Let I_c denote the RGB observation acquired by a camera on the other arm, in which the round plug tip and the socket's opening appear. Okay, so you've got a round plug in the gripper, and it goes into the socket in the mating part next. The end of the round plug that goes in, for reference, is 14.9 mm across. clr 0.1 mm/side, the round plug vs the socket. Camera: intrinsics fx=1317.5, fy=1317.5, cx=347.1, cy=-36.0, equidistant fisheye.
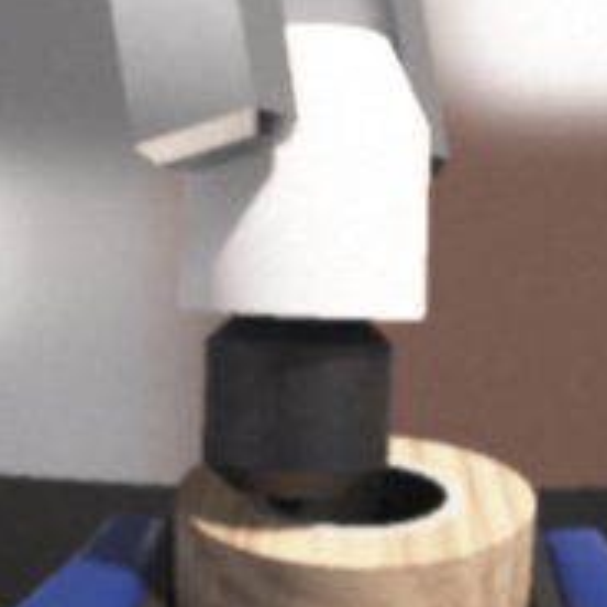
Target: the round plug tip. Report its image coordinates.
[294, 488]
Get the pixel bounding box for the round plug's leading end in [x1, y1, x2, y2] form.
[228, 479, 359, 498]
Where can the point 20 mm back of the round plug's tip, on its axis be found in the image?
[303, 239]
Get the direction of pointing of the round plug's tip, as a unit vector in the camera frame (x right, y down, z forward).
[-0.03, 0.97, -0.26]
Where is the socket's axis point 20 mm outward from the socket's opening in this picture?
[363, 256]
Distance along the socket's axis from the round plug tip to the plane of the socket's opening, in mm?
2 mm
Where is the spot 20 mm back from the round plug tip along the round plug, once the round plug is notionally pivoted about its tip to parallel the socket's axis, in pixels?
[299, 243]
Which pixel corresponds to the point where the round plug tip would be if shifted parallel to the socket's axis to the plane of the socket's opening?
[294, 506]
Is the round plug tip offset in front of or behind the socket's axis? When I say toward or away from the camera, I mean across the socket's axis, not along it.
In front
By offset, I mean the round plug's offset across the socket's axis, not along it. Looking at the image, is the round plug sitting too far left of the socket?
Yes
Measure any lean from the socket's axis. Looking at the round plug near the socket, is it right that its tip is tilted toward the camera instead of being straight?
Yes
